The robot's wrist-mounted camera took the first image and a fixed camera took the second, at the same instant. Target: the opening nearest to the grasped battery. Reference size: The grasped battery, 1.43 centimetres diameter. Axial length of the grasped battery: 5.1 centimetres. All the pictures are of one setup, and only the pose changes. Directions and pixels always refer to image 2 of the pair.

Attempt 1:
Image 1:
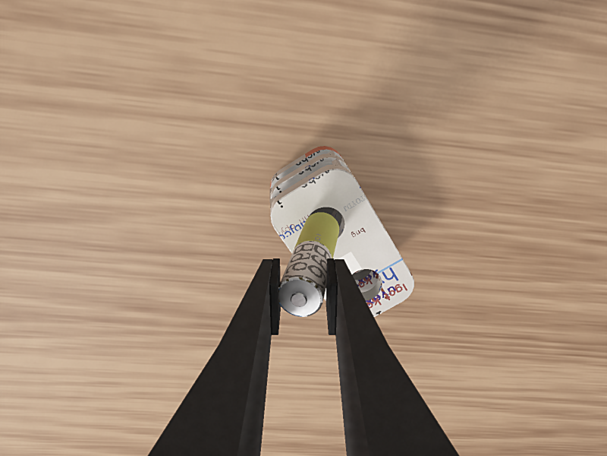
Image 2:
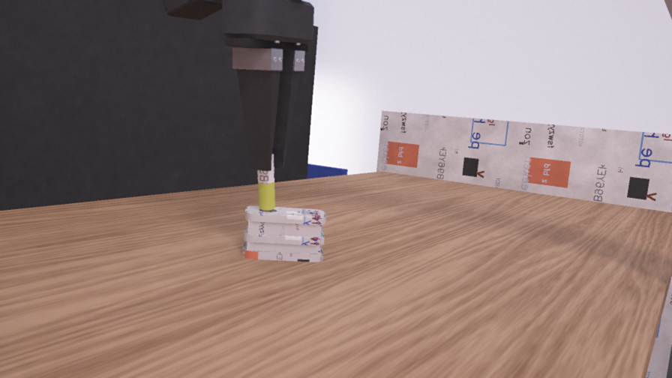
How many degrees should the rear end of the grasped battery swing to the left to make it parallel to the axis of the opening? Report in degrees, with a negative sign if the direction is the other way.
-5
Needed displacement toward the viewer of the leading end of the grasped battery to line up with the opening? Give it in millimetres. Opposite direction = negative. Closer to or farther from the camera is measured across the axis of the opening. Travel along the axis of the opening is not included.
-1.6
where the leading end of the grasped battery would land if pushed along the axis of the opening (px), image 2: (266, 210)

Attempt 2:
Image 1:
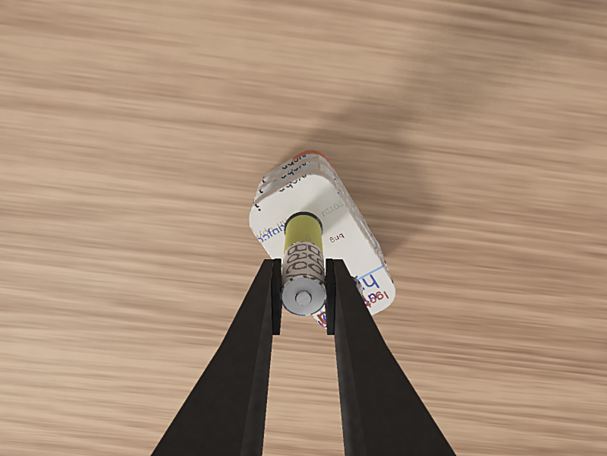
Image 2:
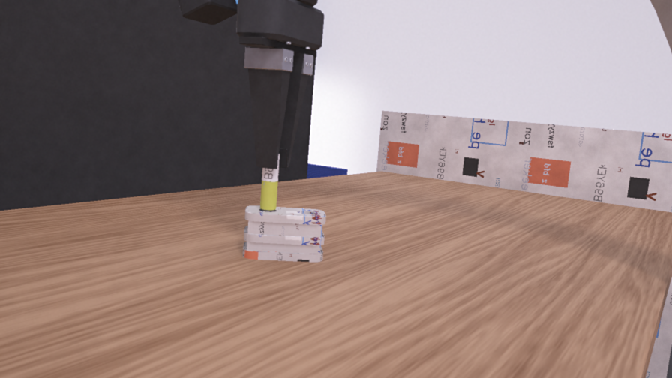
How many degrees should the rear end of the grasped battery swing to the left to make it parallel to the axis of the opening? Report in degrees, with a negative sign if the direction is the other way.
0
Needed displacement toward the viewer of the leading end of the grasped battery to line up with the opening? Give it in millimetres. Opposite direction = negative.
0.0
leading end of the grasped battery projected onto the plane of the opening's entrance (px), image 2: (267, 210)
